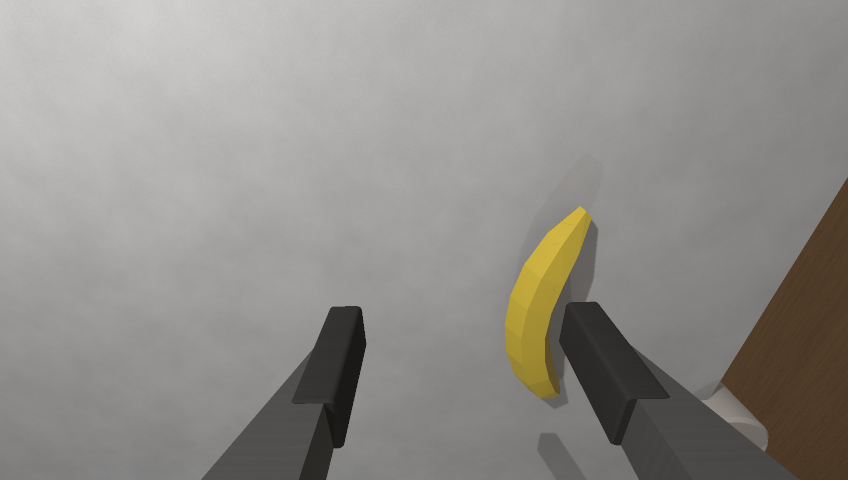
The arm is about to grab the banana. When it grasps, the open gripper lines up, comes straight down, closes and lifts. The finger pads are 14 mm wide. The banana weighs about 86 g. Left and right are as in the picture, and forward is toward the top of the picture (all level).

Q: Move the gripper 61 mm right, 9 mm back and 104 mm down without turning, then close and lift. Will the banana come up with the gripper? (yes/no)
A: no

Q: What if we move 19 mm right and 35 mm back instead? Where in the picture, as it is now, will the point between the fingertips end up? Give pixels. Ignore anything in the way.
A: (510, 400)

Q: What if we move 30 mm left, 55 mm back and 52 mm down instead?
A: (390, 340)

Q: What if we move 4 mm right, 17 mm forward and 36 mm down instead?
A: (466, 229)

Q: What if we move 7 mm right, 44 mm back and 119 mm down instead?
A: (452, 260)

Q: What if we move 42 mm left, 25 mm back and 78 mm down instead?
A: (372, 267)

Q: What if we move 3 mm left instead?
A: (454, 324)

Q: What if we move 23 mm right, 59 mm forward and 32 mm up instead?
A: (656, 157)

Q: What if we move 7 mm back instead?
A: (461, 341)
